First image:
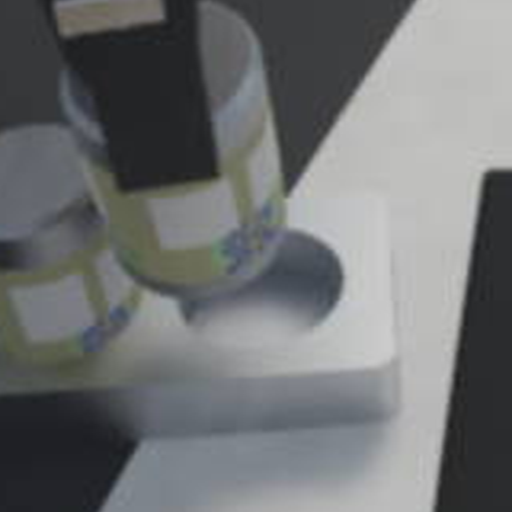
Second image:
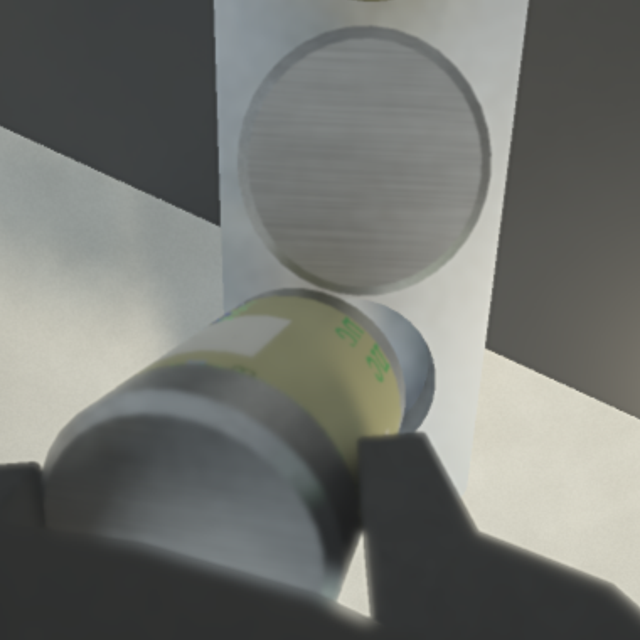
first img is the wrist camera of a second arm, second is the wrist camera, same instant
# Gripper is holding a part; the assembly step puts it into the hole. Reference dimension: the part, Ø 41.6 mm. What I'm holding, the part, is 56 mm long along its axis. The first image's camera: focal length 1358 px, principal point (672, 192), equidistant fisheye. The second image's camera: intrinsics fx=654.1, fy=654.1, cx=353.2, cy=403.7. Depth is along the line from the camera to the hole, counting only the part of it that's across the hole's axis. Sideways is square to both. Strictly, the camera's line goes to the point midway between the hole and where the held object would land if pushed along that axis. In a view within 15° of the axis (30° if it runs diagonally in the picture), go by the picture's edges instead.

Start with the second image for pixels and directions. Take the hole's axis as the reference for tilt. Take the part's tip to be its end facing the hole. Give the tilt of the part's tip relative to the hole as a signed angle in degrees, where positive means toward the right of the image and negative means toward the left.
+13.0°

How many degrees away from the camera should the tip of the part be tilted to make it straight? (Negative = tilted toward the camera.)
1.9°

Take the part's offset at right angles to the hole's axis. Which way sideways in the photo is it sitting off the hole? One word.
left

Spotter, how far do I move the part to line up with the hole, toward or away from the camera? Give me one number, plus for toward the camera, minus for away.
-9.4 mm
